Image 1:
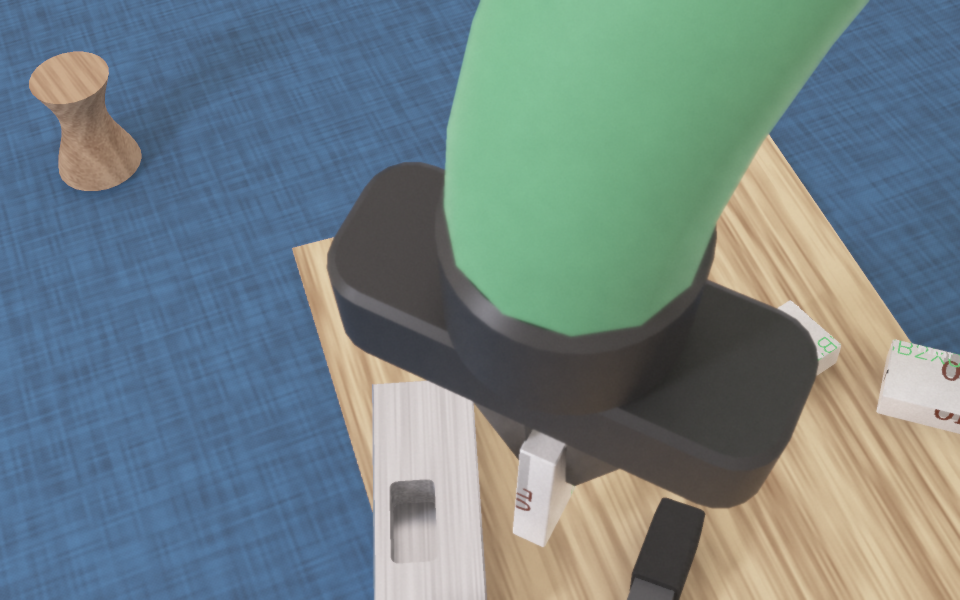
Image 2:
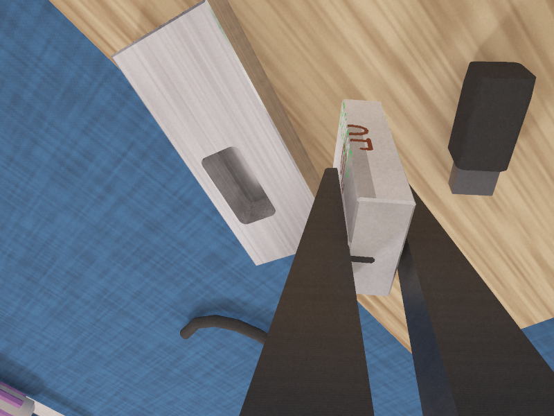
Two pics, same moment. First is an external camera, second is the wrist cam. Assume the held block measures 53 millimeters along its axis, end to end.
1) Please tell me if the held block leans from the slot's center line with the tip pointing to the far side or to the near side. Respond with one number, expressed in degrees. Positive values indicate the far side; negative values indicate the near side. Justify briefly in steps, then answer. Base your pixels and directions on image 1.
Tip at [545, 507]
30 mm back along its center line: [551, 462]
If it were straight, that would be at [546, 459]
The difference has a component of 2.8 px to the near side
At about 2.73 px/mm, that's 2.8 / 2.73 = 1.0 mm
Its rear end leans asin(1.0 / 30) = 2° that way, so its tip points to the far side
Final answer: 2

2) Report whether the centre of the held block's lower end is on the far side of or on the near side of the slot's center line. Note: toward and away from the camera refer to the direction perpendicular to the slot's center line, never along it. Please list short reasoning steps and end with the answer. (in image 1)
Image 1: tip at [545, 507], slot at [413, 520]
Image 2: tip at [354, 140], slot at [239, 187]
Let g be the gap along the axis, d the offset away from image 1's camera, and s the offset to the right in image 1
s ≈ 44.2 mm
In image 1 it looks -2.9 mm out along the axis: 0.5 g + 0.86 d - 0.09 s = -2.9
In image 2 it looks -27.2 mm out along the axis: 0.57 g - 0.55 d - 0.61 s = -27.2
Solving: g = 0.5 mm, d = 1.0 mm
Final answer: Far side

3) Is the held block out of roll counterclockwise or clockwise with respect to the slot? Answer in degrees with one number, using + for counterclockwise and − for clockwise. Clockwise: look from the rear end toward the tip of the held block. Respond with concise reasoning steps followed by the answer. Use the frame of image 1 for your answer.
Across its tip, its midline runs from [530, 501] to [560, 514]
Matched to the slot, that would run from [529, 508] to [561, 507]
So it's rolled about 30° clockwise
Final answer: -30

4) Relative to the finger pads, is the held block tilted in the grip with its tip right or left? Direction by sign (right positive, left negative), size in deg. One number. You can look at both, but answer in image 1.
3

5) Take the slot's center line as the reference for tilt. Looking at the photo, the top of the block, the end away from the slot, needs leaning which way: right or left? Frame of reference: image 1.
left

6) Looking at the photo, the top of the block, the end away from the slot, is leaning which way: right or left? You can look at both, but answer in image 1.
right

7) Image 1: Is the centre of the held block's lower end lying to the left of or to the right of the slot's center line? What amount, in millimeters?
Right, 44.2 mm

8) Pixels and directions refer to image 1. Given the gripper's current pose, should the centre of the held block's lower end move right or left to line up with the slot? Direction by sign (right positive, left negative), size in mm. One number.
-44.2
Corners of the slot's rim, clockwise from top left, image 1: [389, 481], [434, 478], [438, 560], [390, 564]
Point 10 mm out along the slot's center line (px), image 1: [410, 505]
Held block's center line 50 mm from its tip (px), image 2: [373, 242]
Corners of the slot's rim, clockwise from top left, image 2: [198, 160], [235, 144], [278, 213], [242, 226]
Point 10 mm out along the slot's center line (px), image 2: [233, 203]
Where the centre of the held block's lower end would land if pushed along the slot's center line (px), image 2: [354, 140]
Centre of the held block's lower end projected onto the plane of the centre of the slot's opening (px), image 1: [545, 508]
